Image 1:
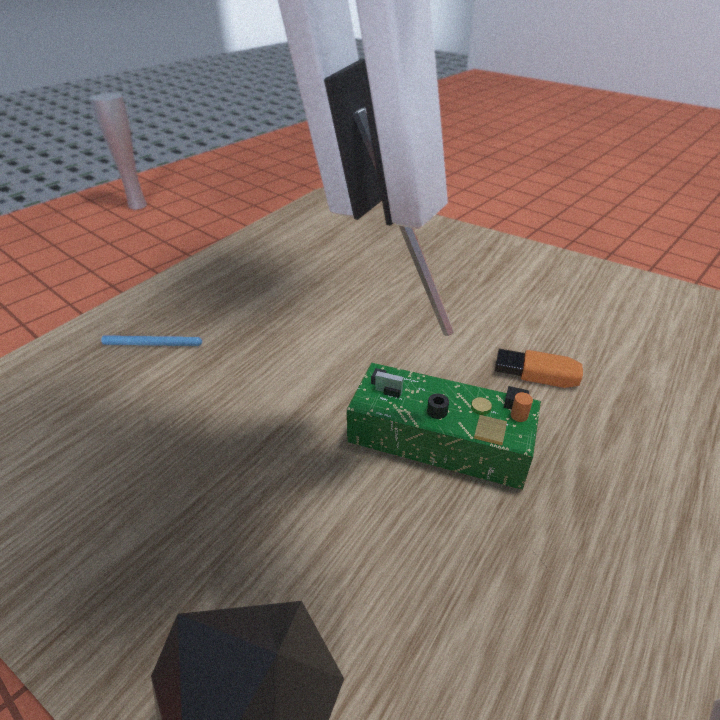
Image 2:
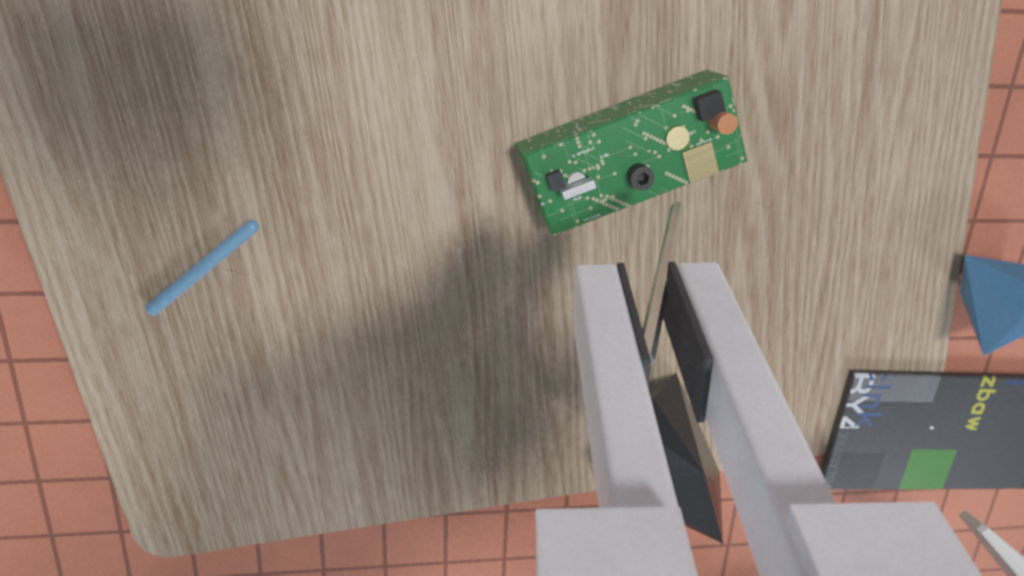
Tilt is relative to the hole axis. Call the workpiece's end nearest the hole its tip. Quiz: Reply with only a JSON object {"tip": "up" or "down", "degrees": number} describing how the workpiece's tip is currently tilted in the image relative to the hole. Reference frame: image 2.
{"tip": "up", "degrees": 9.0}

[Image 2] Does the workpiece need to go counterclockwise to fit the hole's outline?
Yes

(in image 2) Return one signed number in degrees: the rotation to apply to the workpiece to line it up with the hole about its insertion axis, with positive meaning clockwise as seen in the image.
-18.1

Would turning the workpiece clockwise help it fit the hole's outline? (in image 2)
No.

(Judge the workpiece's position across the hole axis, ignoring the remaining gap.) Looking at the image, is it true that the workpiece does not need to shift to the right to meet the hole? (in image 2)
Yes

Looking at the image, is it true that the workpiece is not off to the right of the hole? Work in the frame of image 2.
No

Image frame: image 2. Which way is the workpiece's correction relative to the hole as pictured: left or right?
Left

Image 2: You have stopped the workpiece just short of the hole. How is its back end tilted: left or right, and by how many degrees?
Left, 22.9°

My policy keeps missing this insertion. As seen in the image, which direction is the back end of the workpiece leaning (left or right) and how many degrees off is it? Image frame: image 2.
Left, 22.9 degrees
